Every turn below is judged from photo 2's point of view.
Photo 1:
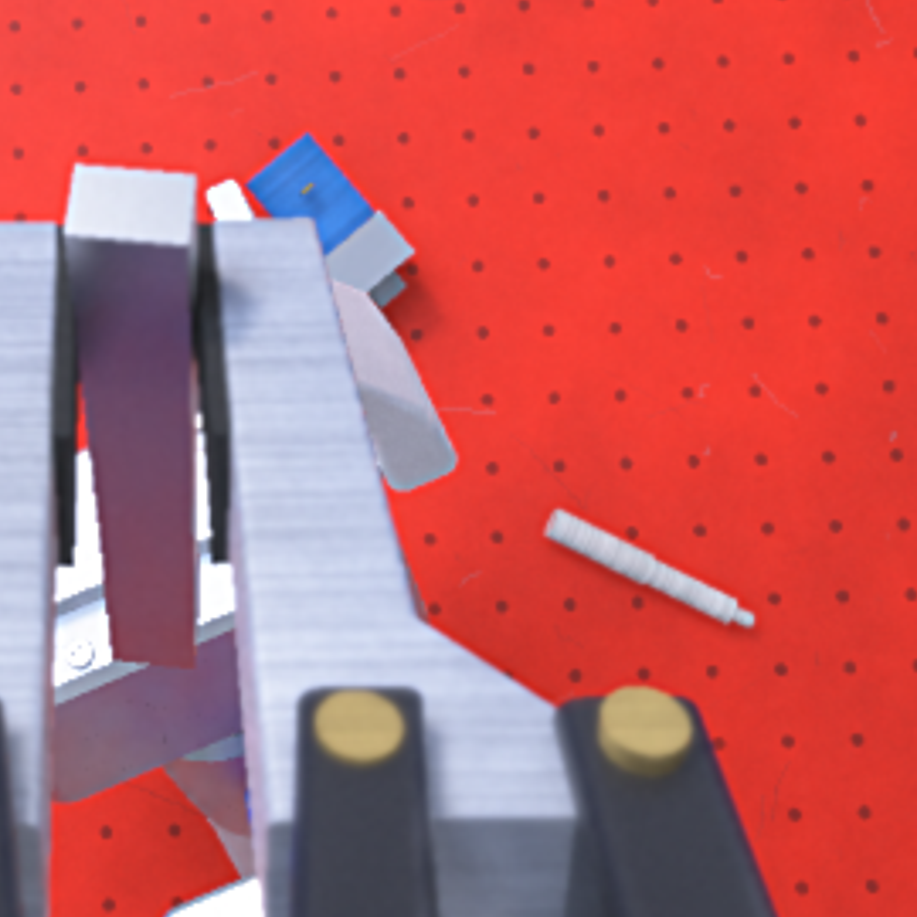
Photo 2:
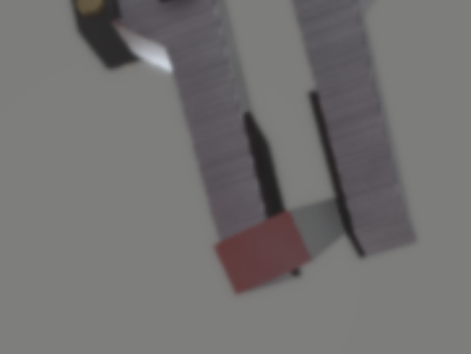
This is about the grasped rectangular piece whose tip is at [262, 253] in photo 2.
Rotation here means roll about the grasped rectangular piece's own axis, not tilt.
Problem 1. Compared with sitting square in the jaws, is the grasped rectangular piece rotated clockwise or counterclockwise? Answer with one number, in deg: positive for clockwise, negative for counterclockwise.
-8
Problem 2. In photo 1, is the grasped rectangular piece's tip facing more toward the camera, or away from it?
Away
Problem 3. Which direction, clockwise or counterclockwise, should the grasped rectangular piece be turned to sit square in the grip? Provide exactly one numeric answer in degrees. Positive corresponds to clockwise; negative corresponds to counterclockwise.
8
